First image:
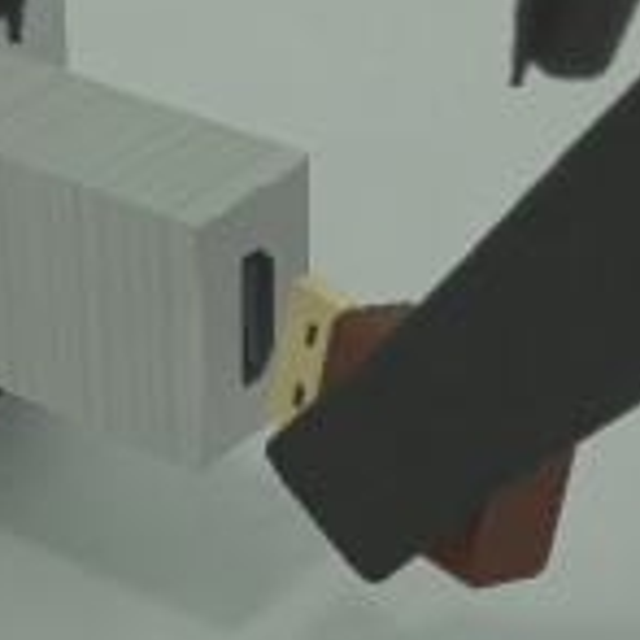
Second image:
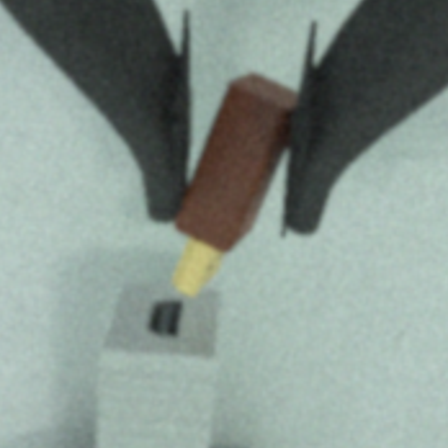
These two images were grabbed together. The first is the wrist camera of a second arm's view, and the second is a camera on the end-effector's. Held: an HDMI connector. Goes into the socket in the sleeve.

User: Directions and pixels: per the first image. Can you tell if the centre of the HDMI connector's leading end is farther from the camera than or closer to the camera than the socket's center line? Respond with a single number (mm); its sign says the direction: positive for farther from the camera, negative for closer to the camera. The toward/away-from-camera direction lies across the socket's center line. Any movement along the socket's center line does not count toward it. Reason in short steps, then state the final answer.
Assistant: The first image: tip at x=296, y=343, socket at x=257, y=315
The second image: tip at x=192, y=279, socket at x=165, y=316
Let g be the gap along the axis, d the offset away from the first image's camera, and s the offset downward in the first image
s ≈ 1.2 mm
In the first image it looks 4.3 mm out along the axis: 0.85 g + 0.52 d = 4.3
In the second image it looks 4.0 mm across the axis (right is positive): -0.76 d + 0.65 s = 4.0
Solving: g = 7.7 mm, d = -4.2 mm
=> -4.2
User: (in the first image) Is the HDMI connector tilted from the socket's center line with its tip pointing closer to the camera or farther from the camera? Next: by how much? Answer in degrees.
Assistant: Farther, 14 deg
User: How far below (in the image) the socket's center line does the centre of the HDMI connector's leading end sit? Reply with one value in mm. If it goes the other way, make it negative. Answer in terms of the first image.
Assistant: +1.2
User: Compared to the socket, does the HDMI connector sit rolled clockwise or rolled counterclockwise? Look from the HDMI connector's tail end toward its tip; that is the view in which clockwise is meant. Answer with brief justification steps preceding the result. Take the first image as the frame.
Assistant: Across its tip, its midline runs from x=282, y=411 to x=310, y=274
Matched to the socket, that would run from x=297, y=407 to x=295, y=278
So it's rolled about 14° clockwise
=> Clockwise
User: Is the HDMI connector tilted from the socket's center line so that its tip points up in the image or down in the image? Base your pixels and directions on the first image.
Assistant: Up
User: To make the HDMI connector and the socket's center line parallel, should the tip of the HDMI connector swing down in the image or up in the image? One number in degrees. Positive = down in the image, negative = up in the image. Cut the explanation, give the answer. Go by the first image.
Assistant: +10
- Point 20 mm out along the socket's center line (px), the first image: x=431, y=381
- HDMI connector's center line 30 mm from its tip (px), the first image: x=507, y=489
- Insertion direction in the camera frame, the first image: [-0.80, -0.31, 0.52]
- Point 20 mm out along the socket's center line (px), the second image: x=172, y=200
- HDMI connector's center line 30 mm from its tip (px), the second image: x=264, y=104
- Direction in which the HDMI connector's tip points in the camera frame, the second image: [-0.36, 0.83, 0.41]
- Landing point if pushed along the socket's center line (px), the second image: x=189, y=323
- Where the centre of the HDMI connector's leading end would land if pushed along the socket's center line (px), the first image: x=231, y=318
